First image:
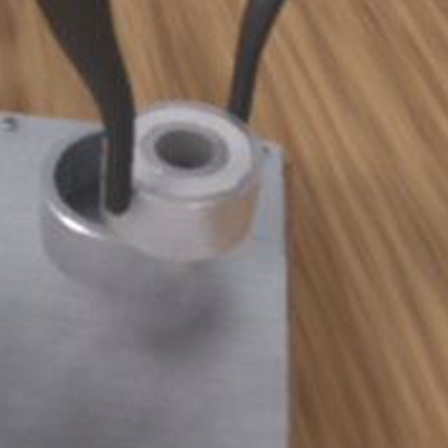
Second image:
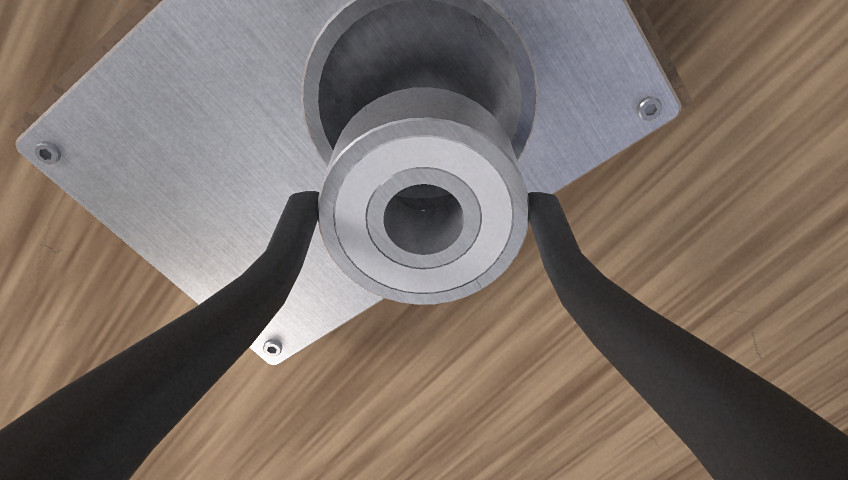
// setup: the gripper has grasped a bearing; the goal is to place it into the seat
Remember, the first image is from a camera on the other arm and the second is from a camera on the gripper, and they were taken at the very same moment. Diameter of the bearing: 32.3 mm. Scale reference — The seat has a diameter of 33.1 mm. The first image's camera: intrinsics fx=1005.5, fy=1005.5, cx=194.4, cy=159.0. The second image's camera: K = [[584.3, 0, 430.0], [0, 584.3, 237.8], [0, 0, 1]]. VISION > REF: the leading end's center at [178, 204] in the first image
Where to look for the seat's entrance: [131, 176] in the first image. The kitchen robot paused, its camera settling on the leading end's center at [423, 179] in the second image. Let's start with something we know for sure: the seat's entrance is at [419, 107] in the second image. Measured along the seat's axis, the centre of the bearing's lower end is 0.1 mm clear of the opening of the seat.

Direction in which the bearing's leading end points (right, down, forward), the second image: [-0.01, -0.51, 0.86]
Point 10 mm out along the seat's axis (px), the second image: [419, 129]

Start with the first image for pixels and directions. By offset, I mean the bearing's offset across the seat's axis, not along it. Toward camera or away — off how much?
7 mm toward the camera.

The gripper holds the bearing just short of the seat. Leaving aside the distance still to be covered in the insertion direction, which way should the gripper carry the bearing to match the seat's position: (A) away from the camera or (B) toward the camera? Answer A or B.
A
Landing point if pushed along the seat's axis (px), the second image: [423, 178]
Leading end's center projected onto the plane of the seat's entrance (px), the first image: [178, 204]
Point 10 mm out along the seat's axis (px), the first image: [134, 140]

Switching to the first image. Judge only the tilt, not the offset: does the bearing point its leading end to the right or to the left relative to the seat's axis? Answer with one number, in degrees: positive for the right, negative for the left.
0

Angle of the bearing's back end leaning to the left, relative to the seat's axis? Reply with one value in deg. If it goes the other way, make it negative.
0
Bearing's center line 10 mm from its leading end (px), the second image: [423, 205]
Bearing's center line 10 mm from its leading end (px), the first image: [182, 167]

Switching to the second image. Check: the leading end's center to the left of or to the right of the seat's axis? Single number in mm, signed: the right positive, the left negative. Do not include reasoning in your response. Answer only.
+1

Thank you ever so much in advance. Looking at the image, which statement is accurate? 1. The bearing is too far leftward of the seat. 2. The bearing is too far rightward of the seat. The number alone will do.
2
